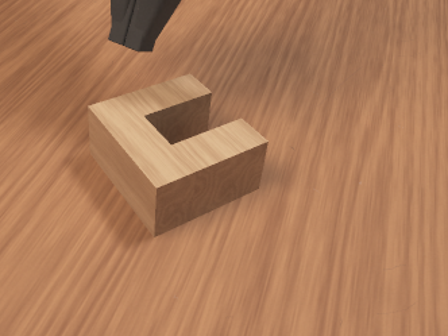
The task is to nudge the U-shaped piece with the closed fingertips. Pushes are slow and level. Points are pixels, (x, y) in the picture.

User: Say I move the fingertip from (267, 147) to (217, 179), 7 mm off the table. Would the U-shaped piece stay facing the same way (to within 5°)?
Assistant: No
